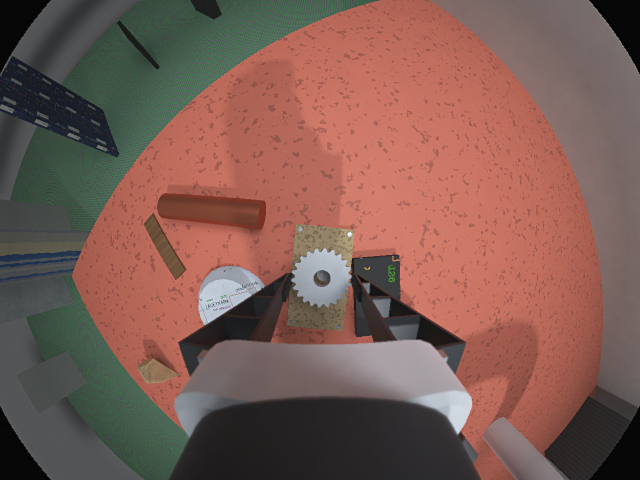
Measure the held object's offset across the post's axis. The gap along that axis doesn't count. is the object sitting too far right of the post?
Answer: no
